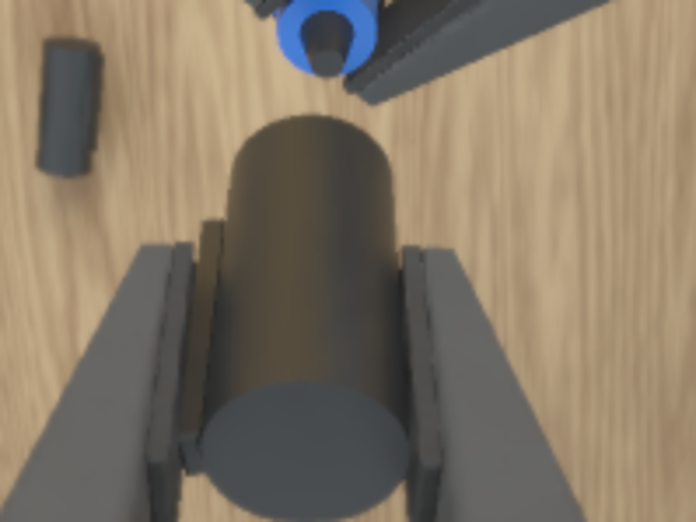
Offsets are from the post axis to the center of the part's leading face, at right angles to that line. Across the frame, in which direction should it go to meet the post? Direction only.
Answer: right

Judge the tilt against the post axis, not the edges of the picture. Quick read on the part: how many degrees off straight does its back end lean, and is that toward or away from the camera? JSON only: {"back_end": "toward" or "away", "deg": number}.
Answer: {"back_end": "toward", "deg": 2}
